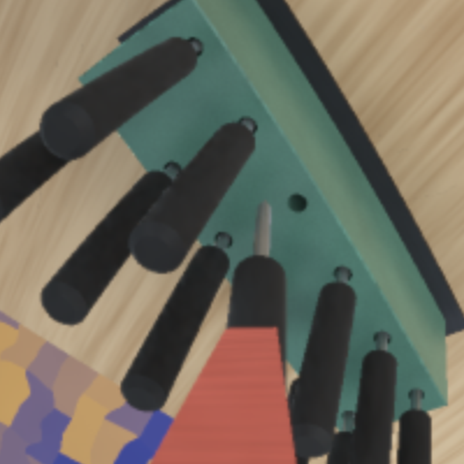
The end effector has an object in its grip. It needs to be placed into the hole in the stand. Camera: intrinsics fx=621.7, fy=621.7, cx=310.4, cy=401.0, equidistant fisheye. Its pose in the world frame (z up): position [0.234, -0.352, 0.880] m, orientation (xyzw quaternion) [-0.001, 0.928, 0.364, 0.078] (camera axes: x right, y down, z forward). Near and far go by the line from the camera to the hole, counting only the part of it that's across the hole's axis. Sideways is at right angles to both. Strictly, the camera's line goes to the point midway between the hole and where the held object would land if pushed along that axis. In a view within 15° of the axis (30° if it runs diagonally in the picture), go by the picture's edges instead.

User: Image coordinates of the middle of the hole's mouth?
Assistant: (297, 203)

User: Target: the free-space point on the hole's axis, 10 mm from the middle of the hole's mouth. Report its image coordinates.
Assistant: (291, 217)

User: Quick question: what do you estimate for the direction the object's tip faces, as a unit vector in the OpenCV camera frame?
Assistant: [-0.03, -0.68, 0.73]

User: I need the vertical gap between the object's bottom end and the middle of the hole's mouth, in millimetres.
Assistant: 18.6 mm

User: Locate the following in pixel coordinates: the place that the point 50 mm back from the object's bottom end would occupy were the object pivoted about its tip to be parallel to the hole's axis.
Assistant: (214, 302)

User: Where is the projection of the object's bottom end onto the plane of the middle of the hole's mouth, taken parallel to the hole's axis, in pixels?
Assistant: (277, 175)

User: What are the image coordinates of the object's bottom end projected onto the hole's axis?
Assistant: (286, 231)

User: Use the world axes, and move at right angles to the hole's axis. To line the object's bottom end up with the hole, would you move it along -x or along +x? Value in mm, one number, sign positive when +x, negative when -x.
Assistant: -5.1

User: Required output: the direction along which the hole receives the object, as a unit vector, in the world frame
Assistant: [0.00, 0.00, -1.00]

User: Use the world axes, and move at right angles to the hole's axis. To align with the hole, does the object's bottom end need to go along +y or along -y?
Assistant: +y

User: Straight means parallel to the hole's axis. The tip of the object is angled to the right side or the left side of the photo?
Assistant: It is angled to the left side.

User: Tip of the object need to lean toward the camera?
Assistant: Yes

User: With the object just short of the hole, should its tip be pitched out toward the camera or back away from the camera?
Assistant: Out toward the camera

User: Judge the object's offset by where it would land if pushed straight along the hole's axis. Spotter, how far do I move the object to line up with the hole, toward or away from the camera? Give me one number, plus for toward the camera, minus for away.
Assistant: -6.1 mm

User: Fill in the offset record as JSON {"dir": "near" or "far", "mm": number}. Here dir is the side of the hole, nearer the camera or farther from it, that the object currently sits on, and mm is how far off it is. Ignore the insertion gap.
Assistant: {"dir": "near", "mm": 6.1}

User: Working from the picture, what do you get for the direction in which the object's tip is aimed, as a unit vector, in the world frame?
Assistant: [0.18, 0.00, -0.98]
